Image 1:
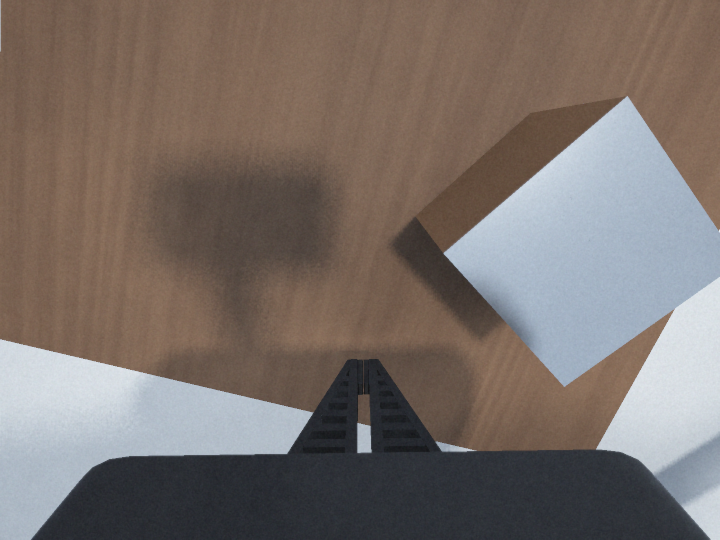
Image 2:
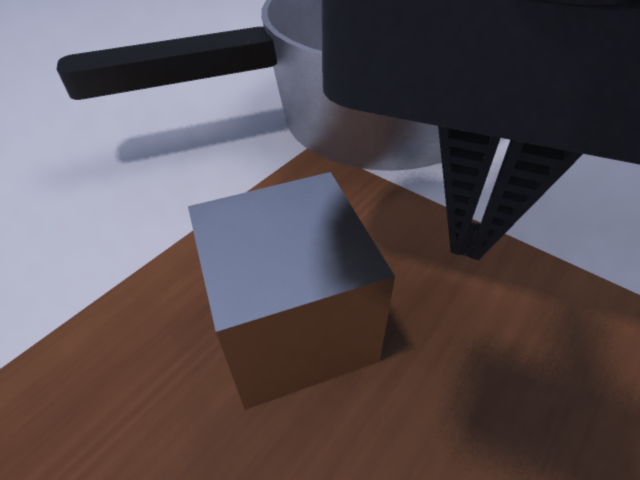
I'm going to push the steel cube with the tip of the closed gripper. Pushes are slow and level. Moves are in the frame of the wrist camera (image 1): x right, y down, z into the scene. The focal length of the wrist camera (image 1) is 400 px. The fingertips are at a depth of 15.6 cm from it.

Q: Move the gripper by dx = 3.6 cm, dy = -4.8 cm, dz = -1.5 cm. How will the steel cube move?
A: It slides, and turns clockwise by about 10° (seen from above).

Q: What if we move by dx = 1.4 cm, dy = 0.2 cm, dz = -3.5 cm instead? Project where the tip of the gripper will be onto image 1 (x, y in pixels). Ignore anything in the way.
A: [410, 400]

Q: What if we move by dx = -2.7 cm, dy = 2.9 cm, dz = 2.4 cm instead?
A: [303, 416]

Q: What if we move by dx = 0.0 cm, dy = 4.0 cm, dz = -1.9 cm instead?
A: [363, 495]

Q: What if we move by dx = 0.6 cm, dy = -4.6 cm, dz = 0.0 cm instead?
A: [377, 247]
